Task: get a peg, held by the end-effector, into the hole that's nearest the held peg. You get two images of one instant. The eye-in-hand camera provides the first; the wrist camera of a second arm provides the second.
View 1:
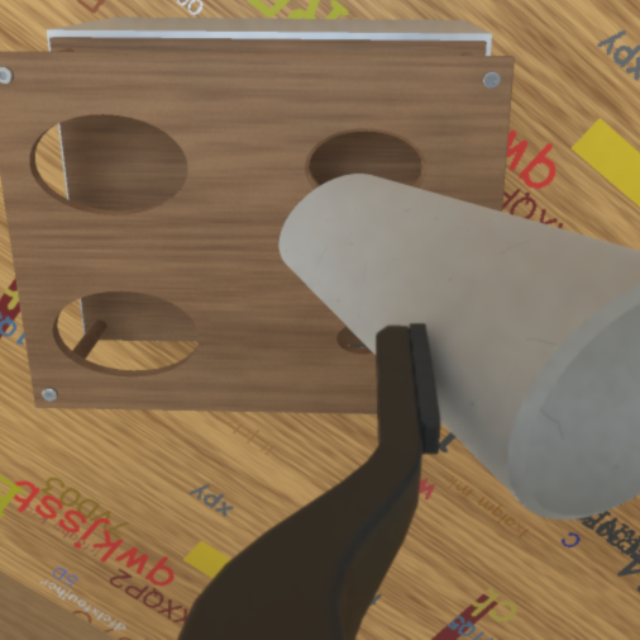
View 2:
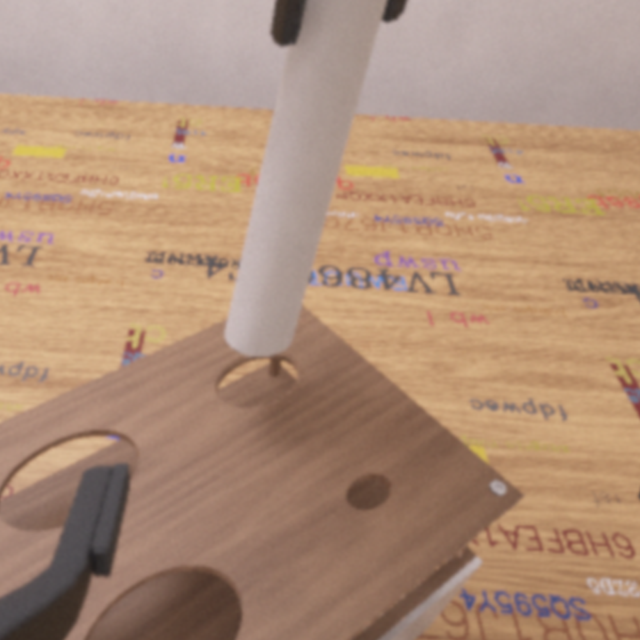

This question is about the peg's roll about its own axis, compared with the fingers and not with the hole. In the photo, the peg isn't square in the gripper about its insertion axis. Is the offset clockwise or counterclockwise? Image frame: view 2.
Counterclockwise
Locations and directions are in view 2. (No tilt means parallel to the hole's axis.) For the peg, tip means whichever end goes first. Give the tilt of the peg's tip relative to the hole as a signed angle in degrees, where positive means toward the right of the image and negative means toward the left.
-6°
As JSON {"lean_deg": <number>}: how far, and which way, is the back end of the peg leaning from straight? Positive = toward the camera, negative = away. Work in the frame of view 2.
{"lean_deg": -21}
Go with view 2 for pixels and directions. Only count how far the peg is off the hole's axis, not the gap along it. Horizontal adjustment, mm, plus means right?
1.8 mm
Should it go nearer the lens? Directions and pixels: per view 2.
No
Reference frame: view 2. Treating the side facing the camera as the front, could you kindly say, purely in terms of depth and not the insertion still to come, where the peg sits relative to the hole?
In front of it
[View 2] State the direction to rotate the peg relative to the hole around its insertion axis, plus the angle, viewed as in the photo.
clockwise, 31°
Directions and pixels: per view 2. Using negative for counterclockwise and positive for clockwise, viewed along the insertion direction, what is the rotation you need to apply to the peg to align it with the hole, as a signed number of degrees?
+31°
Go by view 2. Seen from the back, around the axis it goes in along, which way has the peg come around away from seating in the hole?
Counterclockwise
